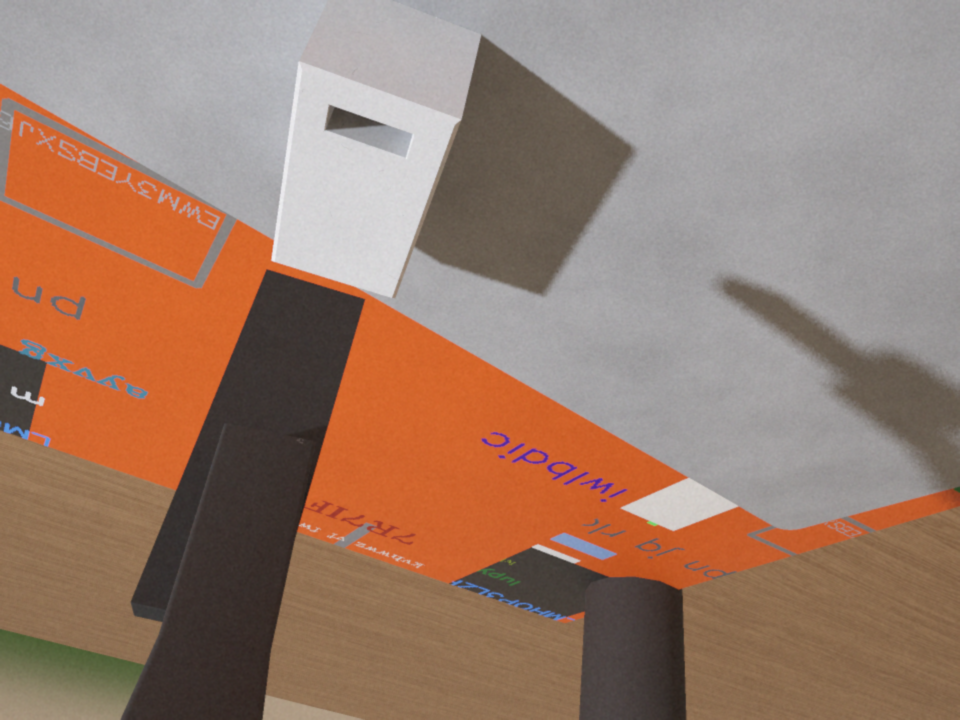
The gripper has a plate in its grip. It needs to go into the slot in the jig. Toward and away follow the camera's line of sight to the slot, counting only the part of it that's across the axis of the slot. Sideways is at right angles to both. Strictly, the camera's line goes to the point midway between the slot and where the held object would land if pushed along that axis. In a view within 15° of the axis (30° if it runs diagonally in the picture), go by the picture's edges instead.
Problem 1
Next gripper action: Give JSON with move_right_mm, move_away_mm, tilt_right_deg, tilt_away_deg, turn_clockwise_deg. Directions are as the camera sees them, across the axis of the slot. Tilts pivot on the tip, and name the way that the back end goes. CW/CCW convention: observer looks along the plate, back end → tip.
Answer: {"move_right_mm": -0.2, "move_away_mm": 0.0, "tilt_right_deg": 0, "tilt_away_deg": 0, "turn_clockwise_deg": 0}

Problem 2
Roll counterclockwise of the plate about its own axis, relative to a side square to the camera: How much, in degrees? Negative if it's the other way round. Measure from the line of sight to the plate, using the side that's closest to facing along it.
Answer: 4
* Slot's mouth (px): (368, 132)
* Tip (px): (314, 294)
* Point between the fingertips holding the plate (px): (264, 468)
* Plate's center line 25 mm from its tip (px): (270, 419)
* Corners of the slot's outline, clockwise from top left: (329, 105), (413, 134), (405, 158), (325, 130)
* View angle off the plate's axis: 53°
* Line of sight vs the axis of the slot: 40°
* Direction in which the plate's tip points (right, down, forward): [0.13, -0.80, 0.58]

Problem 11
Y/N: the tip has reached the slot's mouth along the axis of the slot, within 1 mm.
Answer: No
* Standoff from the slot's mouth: 44 mm
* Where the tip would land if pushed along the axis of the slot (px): (369, 133)
